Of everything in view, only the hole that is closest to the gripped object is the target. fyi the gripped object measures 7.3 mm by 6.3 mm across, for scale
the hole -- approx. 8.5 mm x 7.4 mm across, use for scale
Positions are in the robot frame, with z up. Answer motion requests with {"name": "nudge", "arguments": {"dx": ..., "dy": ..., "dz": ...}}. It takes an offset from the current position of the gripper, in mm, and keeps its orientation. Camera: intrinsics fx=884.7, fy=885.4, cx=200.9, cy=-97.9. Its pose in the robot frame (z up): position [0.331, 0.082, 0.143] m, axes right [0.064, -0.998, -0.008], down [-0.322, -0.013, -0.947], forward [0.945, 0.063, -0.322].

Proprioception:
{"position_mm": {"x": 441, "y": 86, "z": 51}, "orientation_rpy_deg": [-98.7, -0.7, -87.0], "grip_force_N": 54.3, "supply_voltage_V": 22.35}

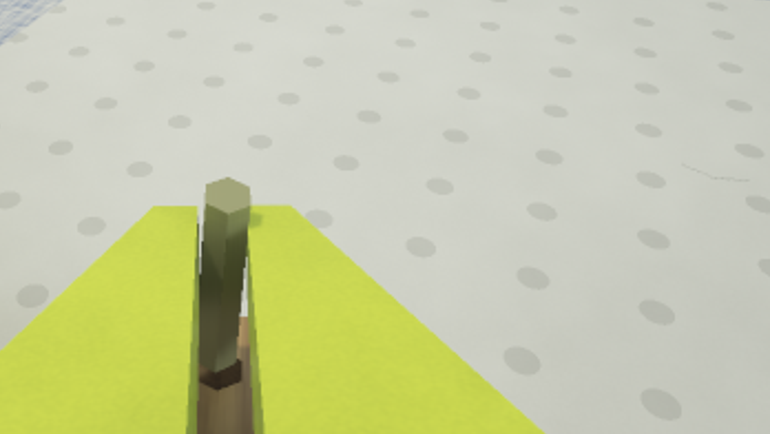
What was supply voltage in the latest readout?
22.35 V
